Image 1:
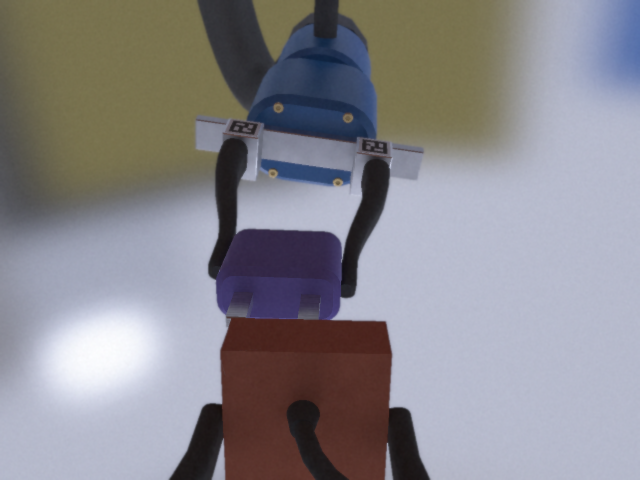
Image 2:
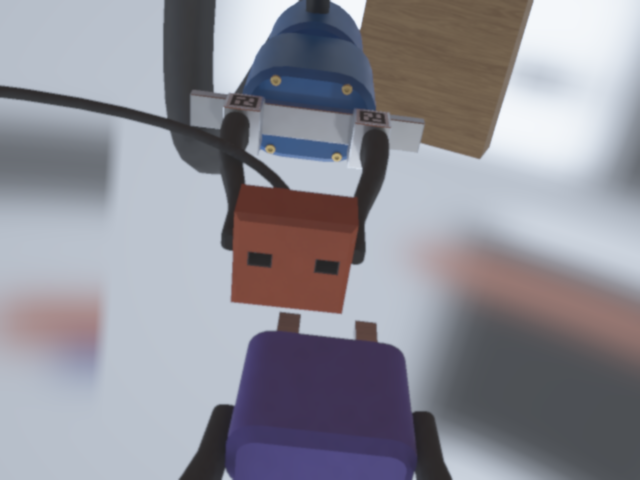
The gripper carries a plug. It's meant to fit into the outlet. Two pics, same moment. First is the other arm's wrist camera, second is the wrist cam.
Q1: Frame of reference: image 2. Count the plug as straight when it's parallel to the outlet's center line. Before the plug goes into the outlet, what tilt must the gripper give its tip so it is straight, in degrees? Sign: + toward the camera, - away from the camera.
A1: +5°
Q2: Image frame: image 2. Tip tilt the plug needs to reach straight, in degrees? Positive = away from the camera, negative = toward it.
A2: -5°
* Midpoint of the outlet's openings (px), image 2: (293, 263)
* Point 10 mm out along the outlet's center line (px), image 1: (307, 353)
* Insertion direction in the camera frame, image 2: [0.02, -0.58, 0.81]
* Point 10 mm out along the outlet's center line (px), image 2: (291, 282)
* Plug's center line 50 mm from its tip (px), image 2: (320, 459)
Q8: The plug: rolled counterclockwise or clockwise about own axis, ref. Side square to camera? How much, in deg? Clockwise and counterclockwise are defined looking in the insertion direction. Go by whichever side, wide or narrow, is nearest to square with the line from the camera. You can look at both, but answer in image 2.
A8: Clockwise, 5°
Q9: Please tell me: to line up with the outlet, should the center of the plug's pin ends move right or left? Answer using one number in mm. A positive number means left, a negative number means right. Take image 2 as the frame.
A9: +11.7
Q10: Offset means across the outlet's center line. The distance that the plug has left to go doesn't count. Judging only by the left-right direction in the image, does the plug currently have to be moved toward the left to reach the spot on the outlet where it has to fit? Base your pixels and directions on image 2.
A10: Yes
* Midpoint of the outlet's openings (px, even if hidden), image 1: (306, 372)
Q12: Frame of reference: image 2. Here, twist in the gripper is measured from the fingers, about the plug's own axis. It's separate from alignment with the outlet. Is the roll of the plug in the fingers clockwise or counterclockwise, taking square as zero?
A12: Clockwise
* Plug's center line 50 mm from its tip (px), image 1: (286, 255)
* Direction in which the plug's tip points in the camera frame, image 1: [-0.03, 0.40, -0.92]
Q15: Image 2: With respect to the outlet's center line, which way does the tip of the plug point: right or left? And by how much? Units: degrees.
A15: Right, 1°
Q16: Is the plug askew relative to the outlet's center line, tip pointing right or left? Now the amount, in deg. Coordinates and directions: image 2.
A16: Right, 1°
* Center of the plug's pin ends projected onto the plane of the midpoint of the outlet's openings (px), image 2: (329, 265)
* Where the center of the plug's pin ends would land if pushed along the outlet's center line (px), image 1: (262, 369)
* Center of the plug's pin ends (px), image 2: (327, 321)
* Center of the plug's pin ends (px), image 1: (271, 324)
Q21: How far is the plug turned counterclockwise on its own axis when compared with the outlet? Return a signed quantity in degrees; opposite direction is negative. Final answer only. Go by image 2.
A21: 0
